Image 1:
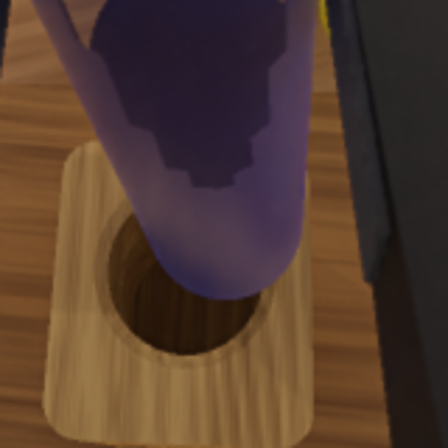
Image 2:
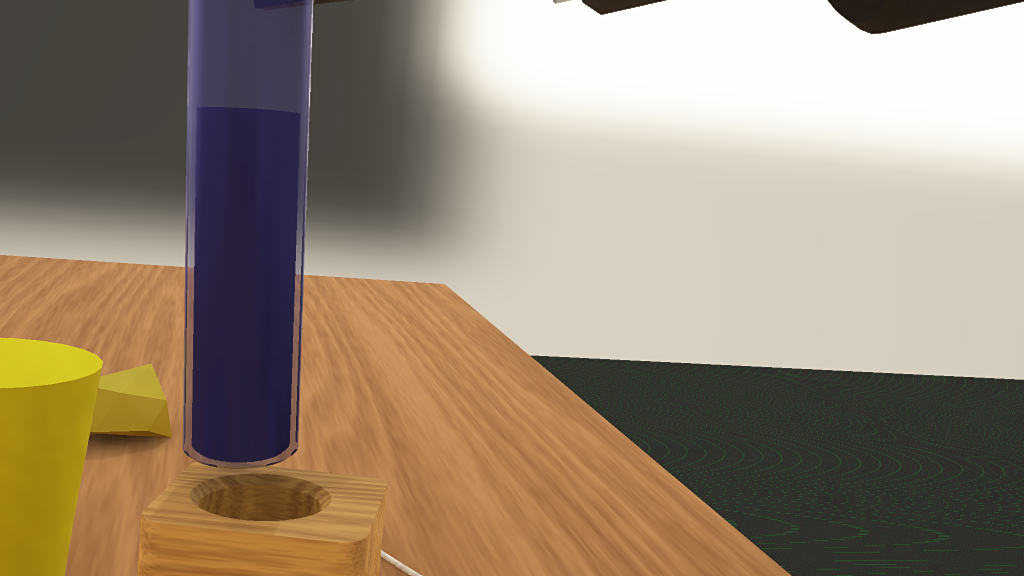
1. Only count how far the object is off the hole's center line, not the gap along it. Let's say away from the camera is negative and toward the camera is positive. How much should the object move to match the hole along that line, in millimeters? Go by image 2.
+7 mm

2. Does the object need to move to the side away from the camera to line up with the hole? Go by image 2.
No

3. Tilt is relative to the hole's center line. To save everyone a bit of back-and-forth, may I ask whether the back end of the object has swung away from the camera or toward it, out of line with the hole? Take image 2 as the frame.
Toward

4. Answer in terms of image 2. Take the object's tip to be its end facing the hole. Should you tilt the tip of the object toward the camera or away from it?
toward

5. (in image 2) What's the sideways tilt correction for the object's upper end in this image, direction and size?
Right, 3°

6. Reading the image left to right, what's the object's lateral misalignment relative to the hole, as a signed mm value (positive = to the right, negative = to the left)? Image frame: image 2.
-5 mm
